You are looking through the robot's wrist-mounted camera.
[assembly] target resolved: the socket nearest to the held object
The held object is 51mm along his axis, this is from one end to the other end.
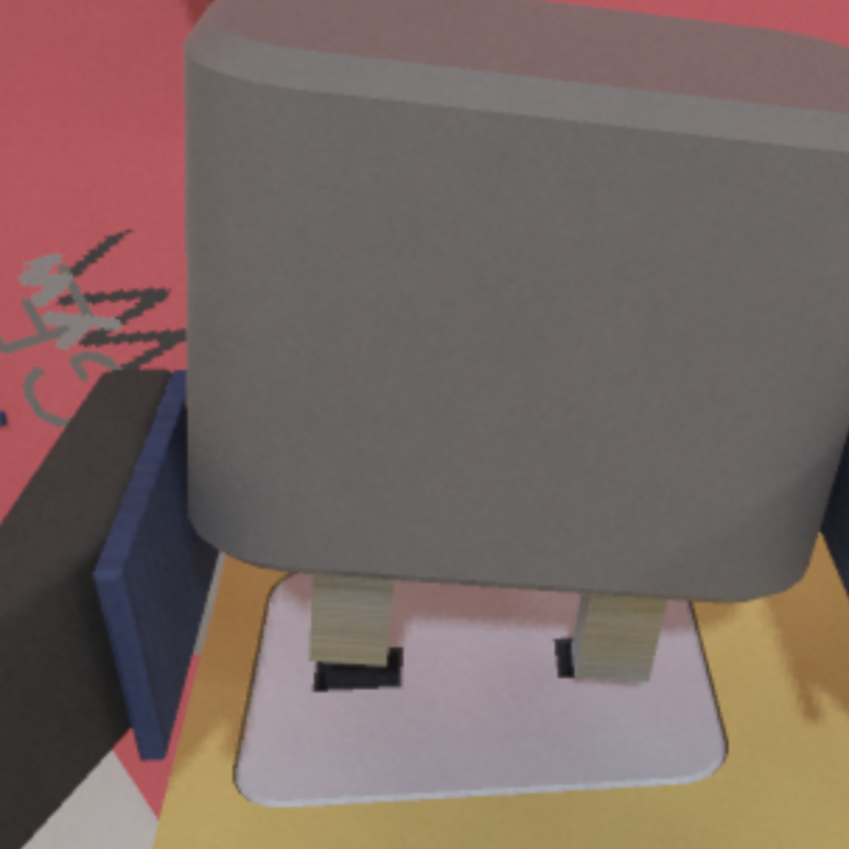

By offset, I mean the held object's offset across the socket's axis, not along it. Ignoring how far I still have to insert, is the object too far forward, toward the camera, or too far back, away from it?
It's too far forward.

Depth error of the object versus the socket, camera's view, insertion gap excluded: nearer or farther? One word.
nearer

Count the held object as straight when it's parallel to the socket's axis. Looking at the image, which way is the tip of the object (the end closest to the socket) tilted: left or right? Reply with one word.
left
